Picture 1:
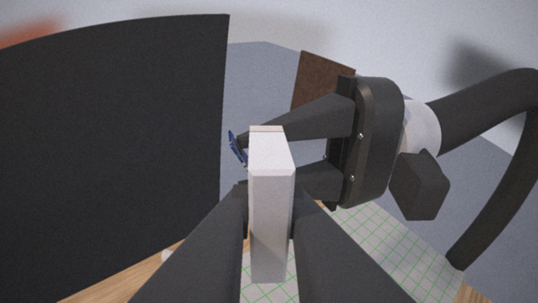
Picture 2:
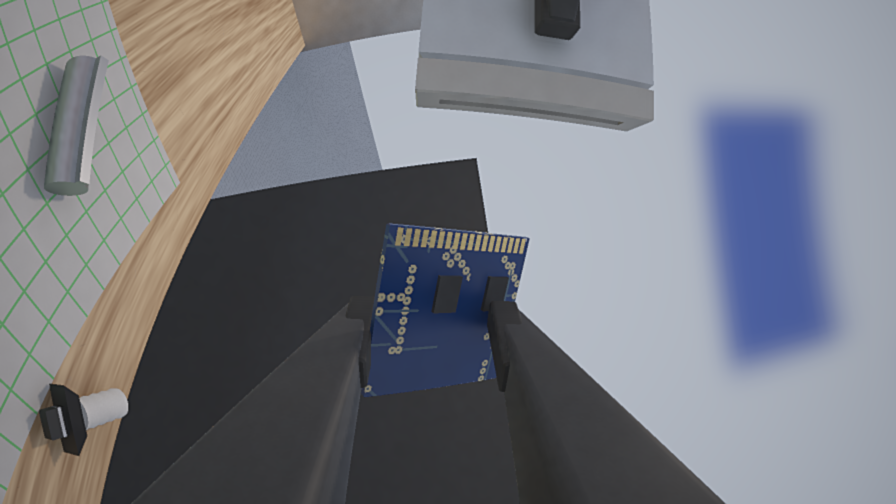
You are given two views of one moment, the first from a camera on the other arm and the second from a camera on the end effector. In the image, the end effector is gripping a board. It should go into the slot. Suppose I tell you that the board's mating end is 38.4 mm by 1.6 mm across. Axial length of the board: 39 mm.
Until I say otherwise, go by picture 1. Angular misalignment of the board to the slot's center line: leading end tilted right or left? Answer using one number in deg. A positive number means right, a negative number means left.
7.0
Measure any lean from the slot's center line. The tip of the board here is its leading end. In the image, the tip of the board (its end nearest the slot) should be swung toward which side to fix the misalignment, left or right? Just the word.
left
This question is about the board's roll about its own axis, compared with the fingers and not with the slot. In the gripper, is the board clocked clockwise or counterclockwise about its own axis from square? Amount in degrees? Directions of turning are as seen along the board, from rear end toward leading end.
31.1° clockwise
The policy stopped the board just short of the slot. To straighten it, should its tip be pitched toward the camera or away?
Its tip should be pitched away from the camera.
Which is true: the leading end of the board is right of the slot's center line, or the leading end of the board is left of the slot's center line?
left
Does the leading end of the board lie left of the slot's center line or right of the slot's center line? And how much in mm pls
7 mm left
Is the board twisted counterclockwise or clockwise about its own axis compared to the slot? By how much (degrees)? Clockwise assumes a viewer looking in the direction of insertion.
31.4° clockwise
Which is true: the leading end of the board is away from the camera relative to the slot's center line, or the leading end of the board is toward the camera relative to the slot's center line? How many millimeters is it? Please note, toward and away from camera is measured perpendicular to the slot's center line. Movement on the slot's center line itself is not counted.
12 mm away
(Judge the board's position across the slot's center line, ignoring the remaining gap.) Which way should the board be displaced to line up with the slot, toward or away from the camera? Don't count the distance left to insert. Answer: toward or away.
toward
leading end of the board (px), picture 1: (250, 173)
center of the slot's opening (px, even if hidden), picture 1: (264, 178)
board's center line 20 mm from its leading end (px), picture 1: (246, 161)
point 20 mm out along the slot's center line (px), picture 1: (263, 159)
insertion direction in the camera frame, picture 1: [0.05, 0.41, -0.91]
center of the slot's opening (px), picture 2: (534, 111)
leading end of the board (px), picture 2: (466, 231)
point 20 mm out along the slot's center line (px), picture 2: (529, 204)
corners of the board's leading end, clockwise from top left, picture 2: (386, 223), (525, 236), (529, 238), (390, 224)
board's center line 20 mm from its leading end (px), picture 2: (449, 315)
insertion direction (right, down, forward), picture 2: [0.07, -0.99, -0.08]
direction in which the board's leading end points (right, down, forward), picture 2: [0.19, -0.96, -0.19]
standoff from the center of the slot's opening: 27 mm
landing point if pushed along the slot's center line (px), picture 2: (474, 112)
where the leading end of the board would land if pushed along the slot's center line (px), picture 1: (249, 200)
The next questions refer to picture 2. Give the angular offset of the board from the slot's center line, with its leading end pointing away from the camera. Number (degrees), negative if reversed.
-5.7
